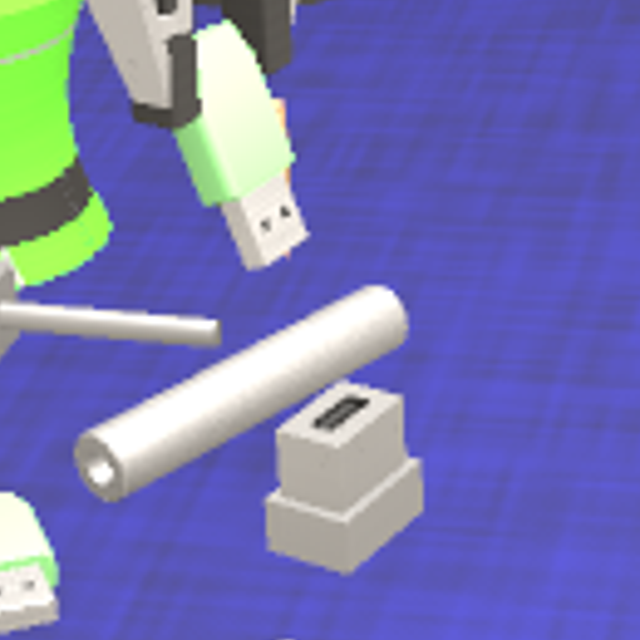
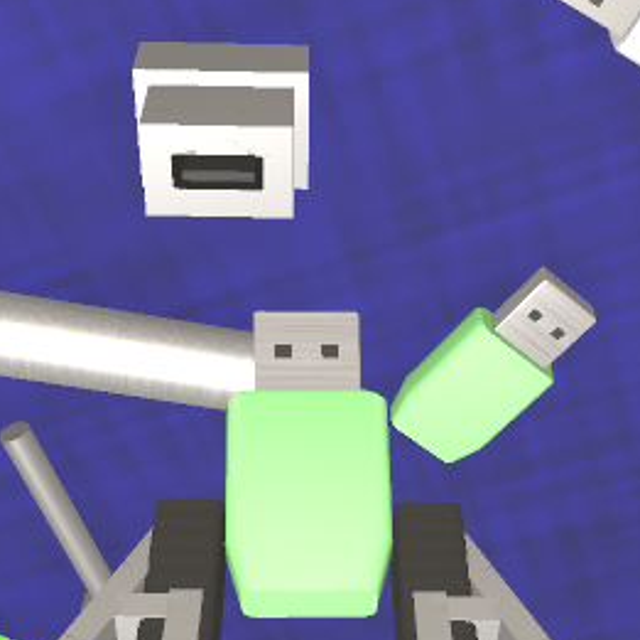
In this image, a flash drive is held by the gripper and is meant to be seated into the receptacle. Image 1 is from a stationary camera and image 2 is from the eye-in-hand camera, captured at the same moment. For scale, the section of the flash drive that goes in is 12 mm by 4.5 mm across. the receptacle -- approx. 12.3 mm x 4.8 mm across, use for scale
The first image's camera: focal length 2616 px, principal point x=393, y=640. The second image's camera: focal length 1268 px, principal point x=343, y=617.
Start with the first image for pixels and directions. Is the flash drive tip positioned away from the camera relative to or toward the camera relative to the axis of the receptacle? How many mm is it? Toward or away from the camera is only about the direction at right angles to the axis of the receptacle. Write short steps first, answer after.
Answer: The first image: leading end at x=277, y=253, receptacle at x=340, y=413
The second image: leading end at x=306, y=322, receptacle at x=217, y=172
Let g be the gap along the axis, d the offset away from the first image's camera, and s the offset to the right in the first image
s ≈ -8.6 mm
In the first image it looks 25.9 mm out along the axis: 0.88 g + 0.48 d + 0.01 s = 25.9
In the second image it looks 12.3 mm across the axis (right is positive): -0.71 d - 0.71 s = 12.3
Solving: g = 34.3 mm, d = -8.7 mm
So: toward, 8.7 mm

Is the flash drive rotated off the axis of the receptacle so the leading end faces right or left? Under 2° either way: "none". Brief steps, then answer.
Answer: Leading end at x=277, y=253
30 mm back along its center line: x=207, y=76
If it were straight, that would be at x=265, y=74
The difference has a component of 59.5 px left
At about 6.49 px/mm, that's 59.5 / 6.49 = 9.2 mm
Its rear end leans asin(9.2 / 30) = 18° that way, so its leading end points right
So: right

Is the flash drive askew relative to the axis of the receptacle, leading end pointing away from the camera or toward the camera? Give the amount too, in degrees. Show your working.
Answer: If it were straight, the flash drive would be seen about 65° from end-on
It's seen about 77° from end-on
Its rear end leans 77 - 65 = 12° away from the camera, so its leading end points toward the camera
So: toward, 12°

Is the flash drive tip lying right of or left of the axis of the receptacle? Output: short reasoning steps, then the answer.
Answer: Leading end at x=277, y=253, receptacle at x=340, y=413
Gap along the axis ≈ 34.3 mm
Pushed straight in, it lands at x=290, y=441
Its miss has a component of 51.2 px left
Scale that way ≈ 5.95 px/mm
Offset = 51.2 / 5.95 = 8.6 mm
So: left

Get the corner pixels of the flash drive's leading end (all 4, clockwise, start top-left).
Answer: x=246, y=270, x=288, y=240, x=309, y=236, x=267, y=266

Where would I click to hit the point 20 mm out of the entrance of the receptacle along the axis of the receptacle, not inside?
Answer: x=334, y=306

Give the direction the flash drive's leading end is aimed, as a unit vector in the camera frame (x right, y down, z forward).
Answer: [0.35, 0.86, 0.36]

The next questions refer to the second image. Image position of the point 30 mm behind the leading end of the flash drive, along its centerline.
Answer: x=309, y=552

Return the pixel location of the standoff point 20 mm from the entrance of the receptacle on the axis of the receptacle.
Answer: x=208, y=245

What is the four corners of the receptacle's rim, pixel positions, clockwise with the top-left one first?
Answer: x=170, y=153, x=263, y=155, x=264, y=190, x=172, y=188

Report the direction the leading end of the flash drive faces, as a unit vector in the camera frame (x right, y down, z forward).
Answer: [-0.02, -0.91, 0.42]

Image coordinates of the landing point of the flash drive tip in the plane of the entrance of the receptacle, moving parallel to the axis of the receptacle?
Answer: x=308, y=187

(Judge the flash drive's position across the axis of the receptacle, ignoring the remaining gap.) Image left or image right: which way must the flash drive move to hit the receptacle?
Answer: Image left

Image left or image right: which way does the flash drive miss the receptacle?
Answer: Image right
